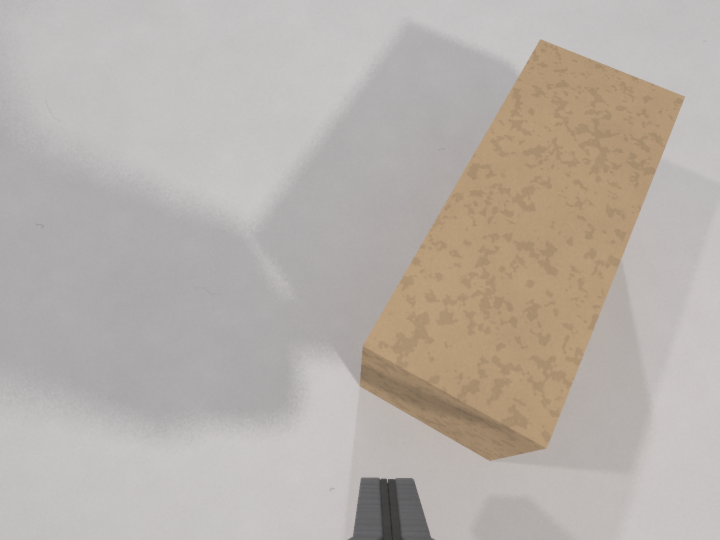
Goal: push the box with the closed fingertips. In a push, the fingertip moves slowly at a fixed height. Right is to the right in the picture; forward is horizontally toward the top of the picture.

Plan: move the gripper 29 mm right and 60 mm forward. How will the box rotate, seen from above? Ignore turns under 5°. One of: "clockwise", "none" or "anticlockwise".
none

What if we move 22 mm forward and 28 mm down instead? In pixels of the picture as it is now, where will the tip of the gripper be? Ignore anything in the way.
(380, 433)

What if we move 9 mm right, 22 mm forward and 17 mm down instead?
(407, 430)

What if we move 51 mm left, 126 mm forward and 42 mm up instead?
(222, 60)
